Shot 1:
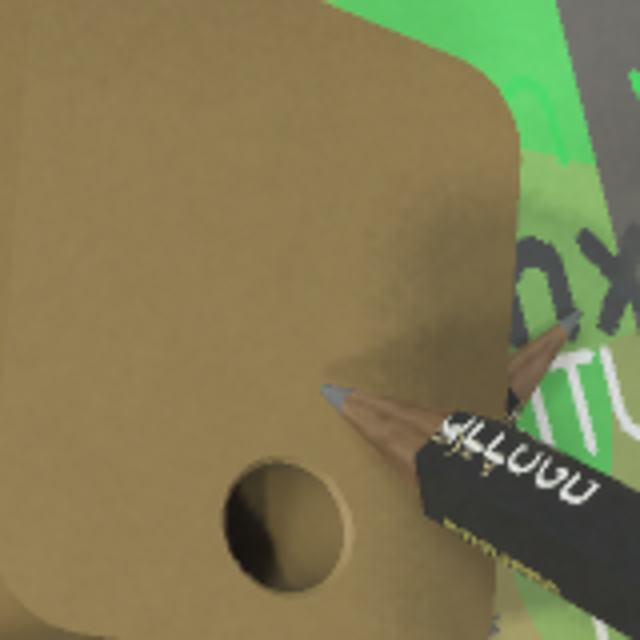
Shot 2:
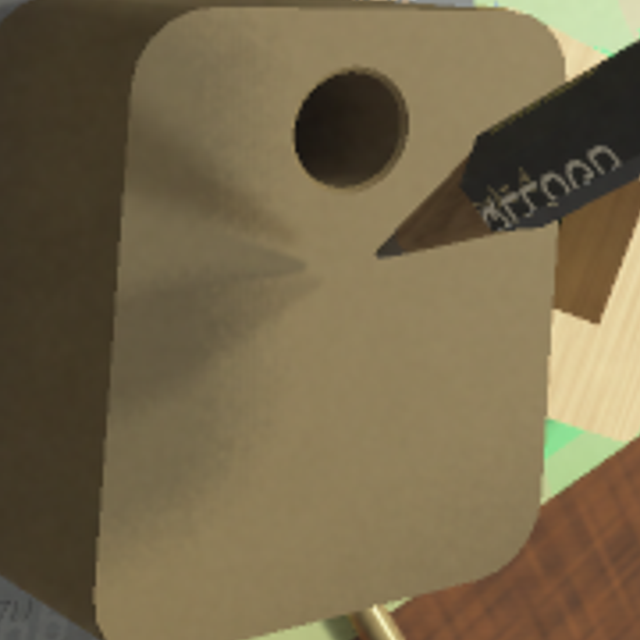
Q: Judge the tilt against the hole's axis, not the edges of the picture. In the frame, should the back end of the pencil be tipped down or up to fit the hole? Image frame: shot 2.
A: down
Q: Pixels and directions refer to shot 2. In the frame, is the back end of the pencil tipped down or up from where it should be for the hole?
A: up
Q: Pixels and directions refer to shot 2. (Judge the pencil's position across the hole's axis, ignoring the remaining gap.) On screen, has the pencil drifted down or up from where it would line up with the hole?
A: Down
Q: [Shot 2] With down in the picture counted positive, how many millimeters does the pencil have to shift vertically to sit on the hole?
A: -11 mm
